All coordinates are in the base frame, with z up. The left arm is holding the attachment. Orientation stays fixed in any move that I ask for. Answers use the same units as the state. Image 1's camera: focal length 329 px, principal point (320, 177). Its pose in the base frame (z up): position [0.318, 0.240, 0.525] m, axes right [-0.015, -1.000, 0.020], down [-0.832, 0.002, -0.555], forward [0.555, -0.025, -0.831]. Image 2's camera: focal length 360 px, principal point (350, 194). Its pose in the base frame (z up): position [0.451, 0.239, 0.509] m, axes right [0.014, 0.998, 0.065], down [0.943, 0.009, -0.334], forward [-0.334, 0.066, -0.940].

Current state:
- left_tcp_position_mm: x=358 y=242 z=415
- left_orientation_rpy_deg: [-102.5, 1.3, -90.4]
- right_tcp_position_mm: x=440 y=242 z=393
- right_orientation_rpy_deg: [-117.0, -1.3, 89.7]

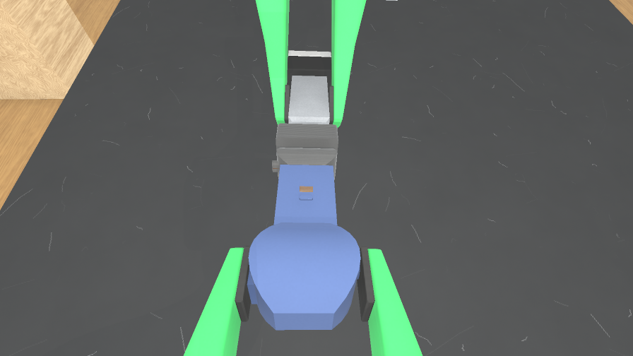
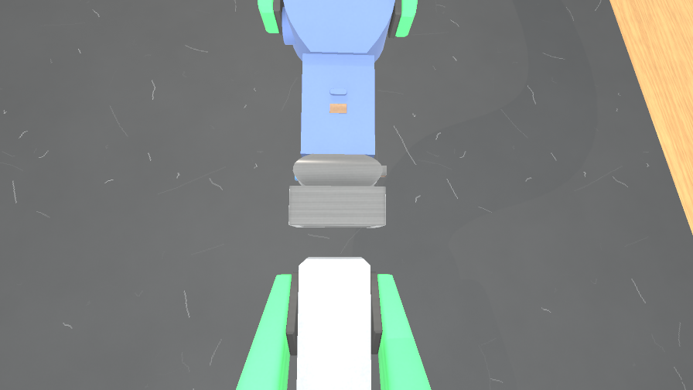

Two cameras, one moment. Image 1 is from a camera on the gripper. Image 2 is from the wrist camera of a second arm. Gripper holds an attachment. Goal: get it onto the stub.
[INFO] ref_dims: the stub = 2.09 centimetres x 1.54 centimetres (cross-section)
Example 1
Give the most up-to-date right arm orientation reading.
[-117.0, -1.3, 89.7]

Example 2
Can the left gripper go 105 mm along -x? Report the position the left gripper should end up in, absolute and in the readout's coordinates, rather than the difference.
x=253 y=242 z=415
